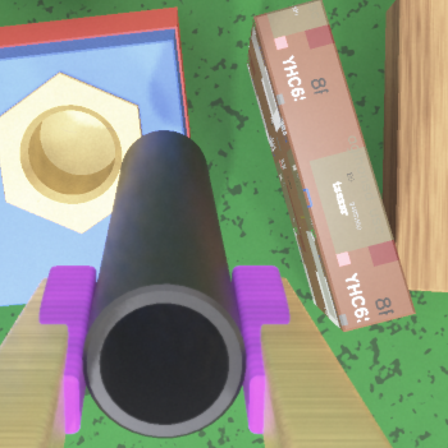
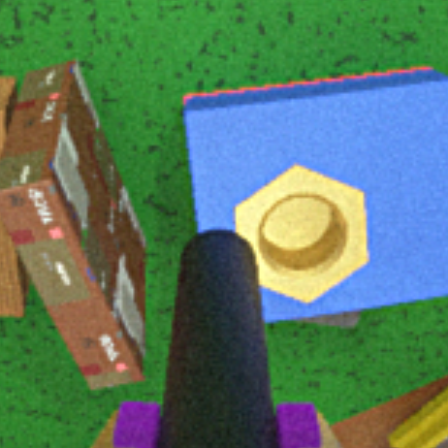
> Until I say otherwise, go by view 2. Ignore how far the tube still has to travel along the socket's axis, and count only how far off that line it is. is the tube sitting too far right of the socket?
no
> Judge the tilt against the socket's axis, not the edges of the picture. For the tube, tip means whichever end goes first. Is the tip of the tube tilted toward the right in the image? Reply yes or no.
yes
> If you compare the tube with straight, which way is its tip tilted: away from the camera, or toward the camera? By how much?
Toward the camera, 2 degrees
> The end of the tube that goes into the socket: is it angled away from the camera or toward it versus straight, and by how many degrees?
Toward the camera, 2°
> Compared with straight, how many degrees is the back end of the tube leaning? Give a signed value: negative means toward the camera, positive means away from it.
+2°
